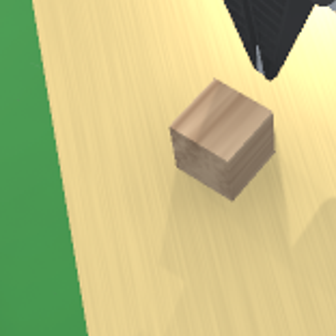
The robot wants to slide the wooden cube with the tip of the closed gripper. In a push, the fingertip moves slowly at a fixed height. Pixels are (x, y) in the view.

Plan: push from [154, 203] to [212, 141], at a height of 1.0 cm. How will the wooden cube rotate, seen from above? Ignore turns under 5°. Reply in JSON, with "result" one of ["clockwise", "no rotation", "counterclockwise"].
{"result": "clockwise"}
